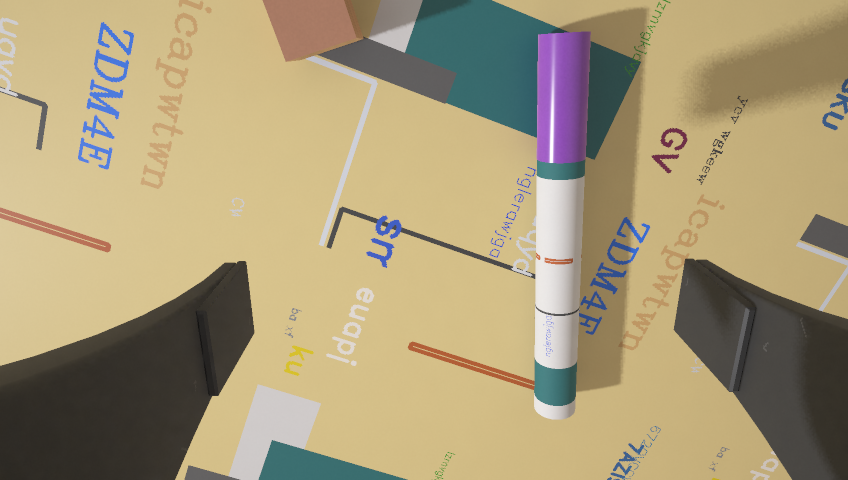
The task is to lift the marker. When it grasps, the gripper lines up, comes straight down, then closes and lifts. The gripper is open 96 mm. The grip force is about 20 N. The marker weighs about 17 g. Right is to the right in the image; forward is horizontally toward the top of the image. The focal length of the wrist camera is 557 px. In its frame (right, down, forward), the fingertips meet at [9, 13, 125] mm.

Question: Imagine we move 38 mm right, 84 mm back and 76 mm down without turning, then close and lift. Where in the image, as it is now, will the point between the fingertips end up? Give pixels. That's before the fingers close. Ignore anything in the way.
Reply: [540, 406]

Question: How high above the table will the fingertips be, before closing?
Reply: 6 mm

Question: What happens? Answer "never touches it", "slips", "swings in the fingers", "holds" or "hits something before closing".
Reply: holds
